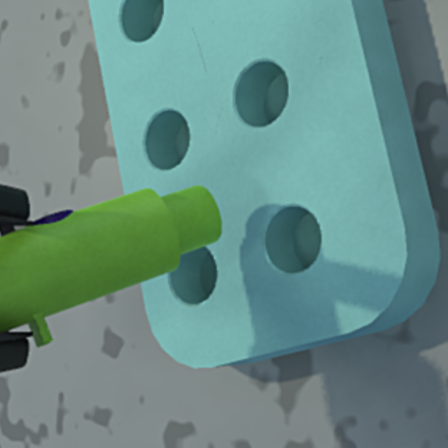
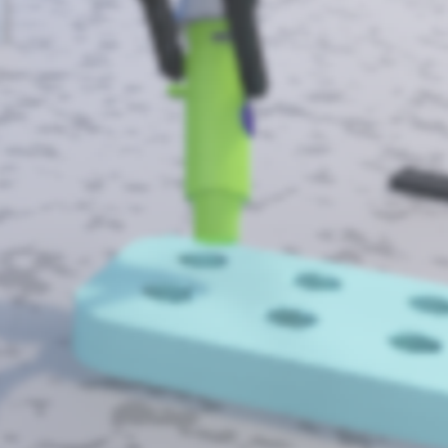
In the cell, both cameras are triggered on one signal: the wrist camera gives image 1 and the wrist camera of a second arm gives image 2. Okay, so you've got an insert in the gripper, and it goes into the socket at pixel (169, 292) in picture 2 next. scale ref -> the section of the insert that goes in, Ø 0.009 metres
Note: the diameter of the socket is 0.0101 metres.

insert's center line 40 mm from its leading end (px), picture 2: (217, 39)
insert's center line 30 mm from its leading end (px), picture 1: (18, 277)
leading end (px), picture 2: (216, 241)
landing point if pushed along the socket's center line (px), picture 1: (242, 216)
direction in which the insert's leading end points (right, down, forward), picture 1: [0.88, -0.33, 0.35]
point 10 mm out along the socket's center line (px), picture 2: (173, 241)

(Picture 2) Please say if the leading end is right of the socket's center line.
yes

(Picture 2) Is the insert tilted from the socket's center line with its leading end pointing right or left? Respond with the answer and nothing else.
right

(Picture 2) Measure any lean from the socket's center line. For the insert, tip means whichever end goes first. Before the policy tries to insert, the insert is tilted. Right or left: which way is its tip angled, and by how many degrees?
Right, 4 degrees

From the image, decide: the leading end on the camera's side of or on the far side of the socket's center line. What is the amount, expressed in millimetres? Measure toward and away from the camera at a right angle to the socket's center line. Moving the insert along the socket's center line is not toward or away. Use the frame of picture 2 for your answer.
far side, 5.8 mm

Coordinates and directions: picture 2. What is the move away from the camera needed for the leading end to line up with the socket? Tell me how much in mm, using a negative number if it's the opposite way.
-5.8
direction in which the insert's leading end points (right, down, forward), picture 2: [-0.06, 0.99, -0.16]
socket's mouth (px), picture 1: (291, 239)
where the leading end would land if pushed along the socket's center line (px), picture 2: (212, 285)
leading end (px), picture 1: (207, 213)

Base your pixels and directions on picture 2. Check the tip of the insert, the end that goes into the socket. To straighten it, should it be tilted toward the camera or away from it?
Away from it

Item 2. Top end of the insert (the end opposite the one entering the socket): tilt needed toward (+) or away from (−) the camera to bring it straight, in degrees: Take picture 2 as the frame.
32°
